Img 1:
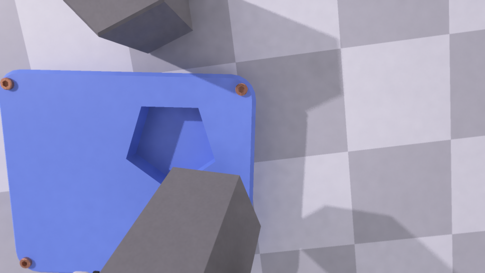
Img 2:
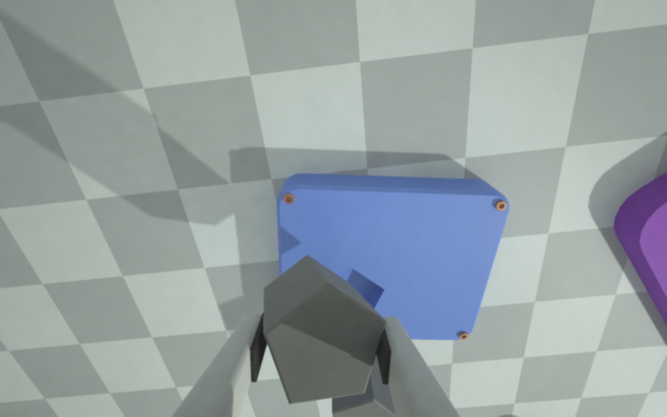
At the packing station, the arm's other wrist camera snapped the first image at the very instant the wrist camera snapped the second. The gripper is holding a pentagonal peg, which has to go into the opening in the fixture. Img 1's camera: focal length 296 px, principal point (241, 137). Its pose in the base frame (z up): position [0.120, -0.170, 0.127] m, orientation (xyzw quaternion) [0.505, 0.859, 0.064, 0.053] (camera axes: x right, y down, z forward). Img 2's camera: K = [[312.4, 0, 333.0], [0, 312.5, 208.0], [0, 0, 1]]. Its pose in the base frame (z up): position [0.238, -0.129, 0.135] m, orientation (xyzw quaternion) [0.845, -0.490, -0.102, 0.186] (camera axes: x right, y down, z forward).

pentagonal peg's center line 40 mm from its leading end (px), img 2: (326, 344)
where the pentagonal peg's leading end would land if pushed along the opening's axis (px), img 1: (216, 185)
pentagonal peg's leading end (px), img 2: (307, 298)
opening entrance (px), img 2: (347, 298)
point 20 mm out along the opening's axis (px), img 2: (349, 330)

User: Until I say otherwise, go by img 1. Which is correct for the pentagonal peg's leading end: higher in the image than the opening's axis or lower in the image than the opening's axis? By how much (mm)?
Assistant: lower, 15.9 mm
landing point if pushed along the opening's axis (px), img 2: (310, 270)
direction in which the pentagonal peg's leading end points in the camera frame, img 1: [0.22, -0.52, 0.83]

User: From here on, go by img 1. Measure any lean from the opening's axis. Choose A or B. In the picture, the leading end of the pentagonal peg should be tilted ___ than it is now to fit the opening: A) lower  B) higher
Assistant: A
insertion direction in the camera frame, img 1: [0.03, -0.16, 0.99]
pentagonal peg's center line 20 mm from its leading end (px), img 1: (187, 256)
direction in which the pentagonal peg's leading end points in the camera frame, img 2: [-0.21, -0.04, 0.98]
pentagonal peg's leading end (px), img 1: (210, 204)

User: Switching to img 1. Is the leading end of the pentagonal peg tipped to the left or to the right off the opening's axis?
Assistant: right
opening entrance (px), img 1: (170, 145)
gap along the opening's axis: 18.8 mm

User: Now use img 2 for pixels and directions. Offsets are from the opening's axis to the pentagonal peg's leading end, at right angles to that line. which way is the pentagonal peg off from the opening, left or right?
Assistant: left

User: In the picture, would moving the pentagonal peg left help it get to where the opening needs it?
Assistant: No
